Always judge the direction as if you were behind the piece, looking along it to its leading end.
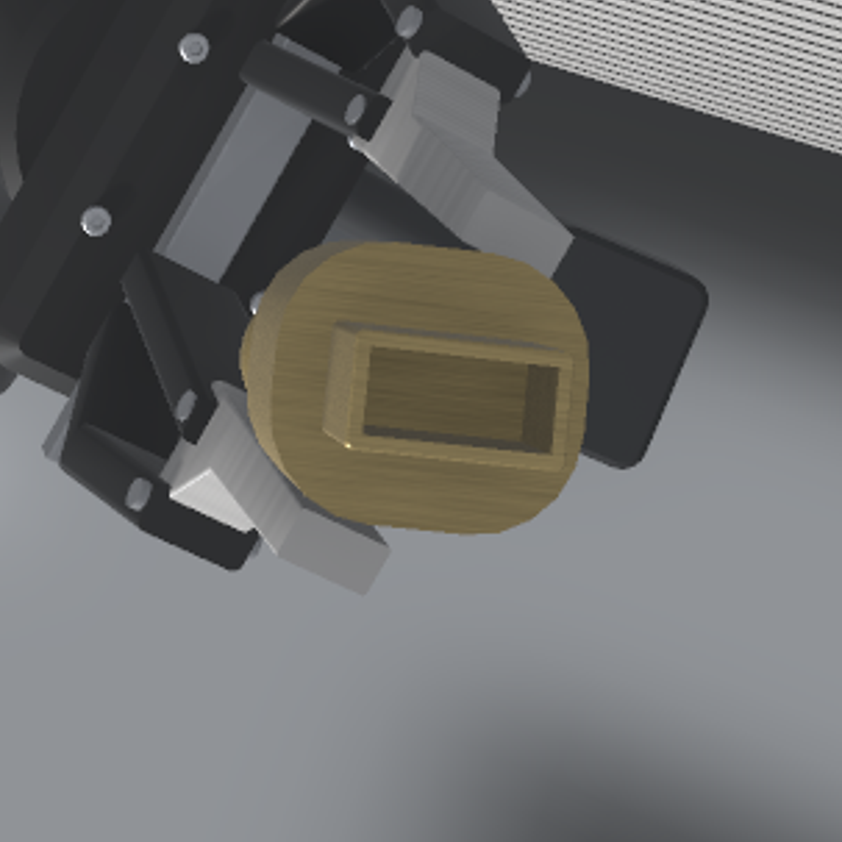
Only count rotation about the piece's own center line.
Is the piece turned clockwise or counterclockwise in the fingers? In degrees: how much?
22 deg clockwise

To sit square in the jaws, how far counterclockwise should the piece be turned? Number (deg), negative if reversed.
22
